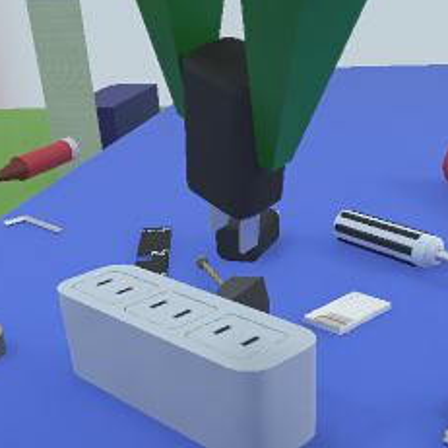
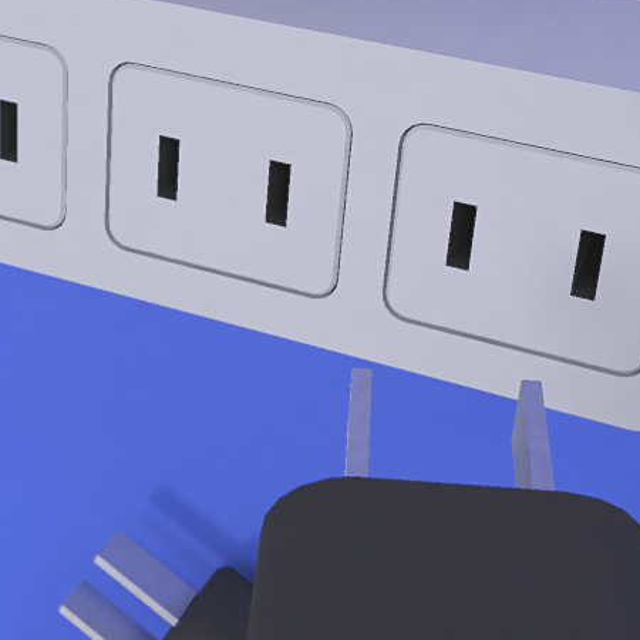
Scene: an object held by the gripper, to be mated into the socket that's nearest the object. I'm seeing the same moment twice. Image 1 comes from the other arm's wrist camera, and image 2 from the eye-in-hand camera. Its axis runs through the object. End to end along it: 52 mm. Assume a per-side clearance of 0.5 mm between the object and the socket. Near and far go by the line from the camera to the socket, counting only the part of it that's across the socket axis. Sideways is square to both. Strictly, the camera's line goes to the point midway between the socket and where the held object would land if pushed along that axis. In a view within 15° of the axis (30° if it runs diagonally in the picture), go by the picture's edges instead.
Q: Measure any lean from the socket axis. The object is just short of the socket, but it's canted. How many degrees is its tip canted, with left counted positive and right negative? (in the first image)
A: +4°
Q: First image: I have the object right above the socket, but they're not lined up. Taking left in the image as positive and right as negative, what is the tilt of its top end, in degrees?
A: -4°
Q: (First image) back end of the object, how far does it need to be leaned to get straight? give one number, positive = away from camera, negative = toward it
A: +20°
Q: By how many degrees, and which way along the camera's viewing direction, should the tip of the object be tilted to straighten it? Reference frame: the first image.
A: 20° toward the camera
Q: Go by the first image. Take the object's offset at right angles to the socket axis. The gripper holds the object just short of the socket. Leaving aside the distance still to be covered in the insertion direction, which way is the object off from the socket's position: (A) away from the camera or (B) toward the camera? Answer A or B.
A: A
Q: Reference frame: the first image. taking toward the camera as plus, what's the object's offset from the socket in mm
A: -1 mm
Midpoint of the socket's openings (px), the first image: (236, 335)
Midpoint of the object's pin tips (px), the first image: (233, 238)
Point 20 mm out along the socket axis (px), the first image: (232, 275)
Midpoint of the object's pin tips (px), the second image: (442, 401)
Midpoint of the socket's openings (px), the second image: (523, 250)
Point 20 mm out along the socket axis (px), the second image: (474, 346)
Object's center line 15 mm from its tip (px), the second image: (447, 563)
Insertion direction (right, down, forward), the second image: [0.34, -0.30, 0.89]
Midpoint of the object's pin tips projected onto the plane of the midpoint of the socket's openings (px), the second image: (525, 240)
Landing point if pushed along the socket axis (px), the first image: (238, 334)
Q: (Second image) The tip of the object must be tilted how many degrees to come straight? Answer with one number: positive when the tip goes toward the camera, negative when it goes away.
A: -6°
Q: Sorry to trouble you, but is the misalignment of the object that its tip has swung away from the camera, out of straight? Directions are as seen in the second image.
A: No
